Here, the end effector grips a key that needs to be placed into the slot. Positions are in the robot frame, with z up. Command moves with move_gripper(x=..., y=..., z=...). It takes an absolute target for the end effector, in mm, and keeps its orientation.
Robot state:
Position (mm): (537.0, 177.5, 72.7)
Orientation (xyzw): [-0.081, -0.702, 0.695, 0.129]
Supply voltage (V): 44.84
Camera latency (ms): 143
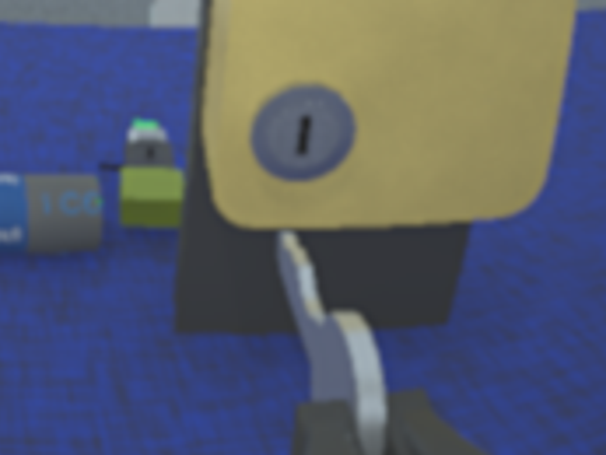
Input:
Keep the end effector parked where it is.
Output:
move_gripper(x=537.0, y=177.5, z=72.7)

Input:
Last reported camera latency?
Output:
143 ms
